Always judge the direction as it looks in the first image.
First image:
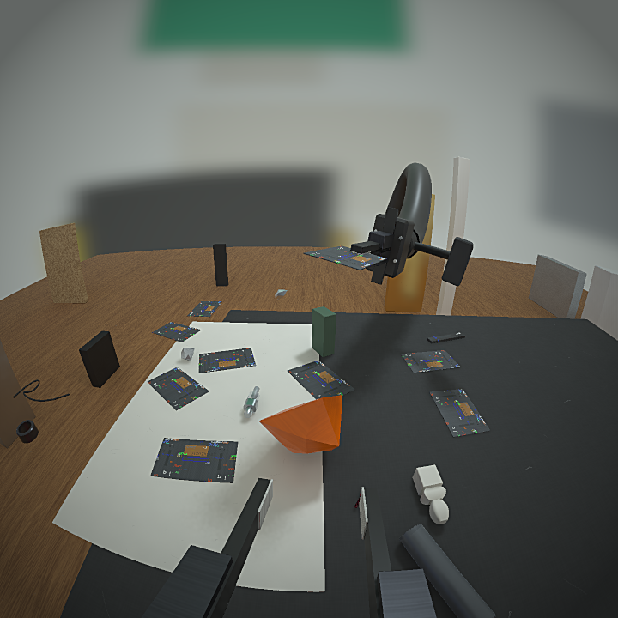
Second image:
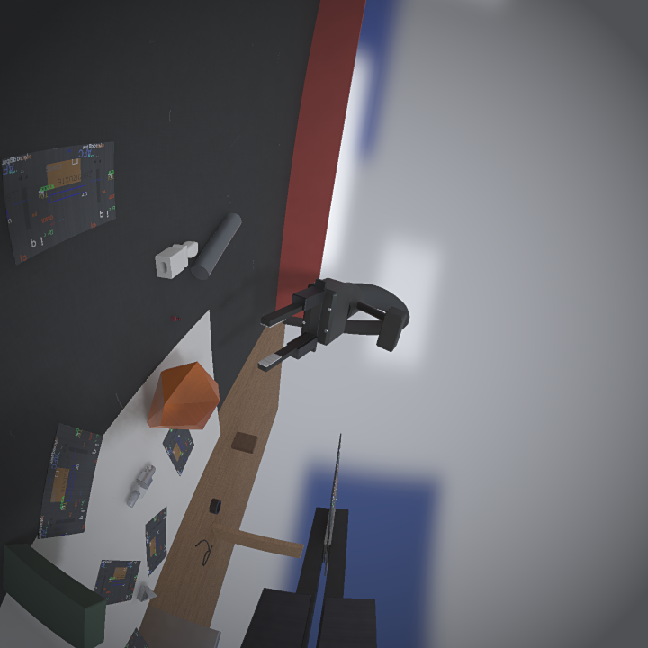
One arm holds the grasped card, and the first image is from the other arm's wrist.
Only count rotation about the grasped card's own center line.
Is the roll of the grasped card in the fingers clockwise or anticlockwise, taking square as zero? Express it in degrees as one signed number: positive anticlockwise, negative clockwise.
0.0
